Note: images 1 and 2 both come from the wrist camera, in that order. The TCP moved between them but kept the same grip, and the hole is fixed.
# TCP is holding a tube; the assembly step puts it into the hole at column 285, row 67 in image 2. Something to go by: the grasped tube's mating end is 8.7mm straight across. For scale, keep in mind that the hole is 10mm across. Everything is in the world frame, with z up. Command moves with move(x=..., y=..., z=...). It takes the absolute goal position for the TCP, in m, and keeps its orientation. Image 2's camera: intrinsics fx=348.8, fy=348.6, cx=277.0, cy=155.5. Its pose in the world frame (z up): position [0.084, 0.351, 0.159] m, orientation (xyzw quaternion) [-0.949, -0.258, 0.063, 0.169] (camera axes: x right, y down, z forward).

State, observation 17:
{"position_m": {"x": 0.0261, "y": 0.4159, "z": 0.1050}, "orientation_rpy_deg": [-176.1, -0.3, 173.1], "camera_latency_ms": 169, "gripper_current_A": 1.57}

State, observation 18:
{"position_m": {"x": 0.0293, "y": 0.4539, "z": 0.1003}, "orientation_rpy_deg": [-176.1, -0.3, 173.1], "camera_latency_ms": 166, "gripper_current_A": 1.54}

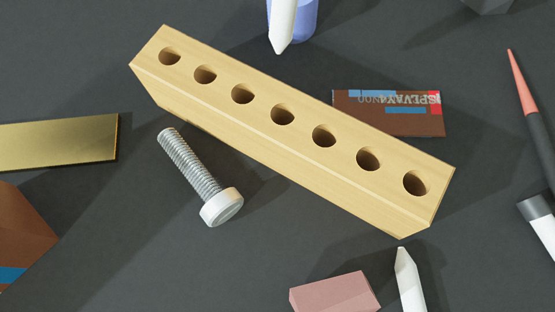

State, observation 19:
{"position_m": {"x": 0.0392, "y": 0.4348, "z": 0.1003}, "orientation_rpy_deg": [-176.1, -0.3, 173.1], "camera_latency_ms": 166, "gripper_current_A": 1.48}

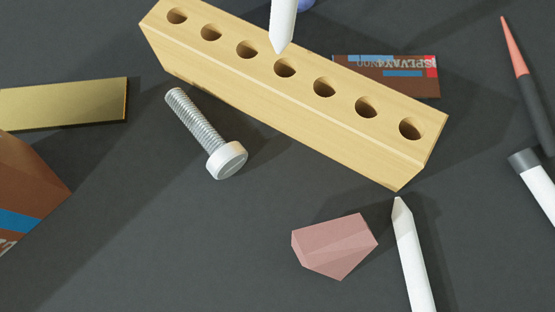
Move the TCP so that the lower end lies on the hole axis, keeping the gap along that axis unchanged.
move(x=0.0419, y=0.4353, z=0.1003)
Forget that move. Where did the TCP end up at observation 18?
{"x": 0.0293, "y": 0.4539, "z": 0.1003}
